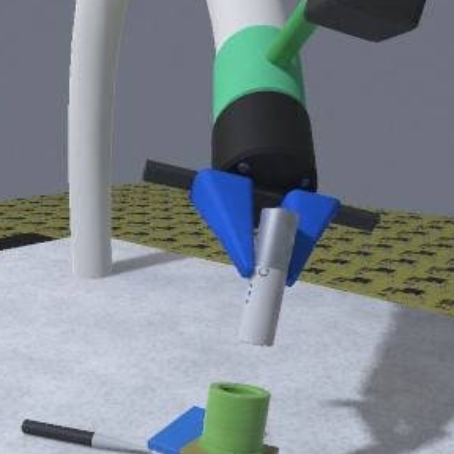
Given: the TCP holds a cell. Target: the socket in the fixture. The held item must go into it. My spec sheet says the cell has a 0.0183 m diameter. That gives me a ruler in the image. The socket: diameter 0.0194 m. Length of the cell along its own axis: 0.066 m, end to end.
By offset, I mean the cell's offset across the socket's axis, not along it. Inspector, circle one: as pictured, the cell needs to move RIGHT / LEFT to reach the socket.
Left

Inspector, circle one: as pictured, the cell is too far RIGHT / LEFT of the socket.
Right

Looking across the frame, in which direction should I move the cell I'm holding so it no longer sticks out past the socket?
To the left.

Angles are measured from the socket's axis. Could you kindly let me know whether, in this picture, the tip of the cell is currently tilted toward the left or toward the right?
The tip is tilted toward the left.

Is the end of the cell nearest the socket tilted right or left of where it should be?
left
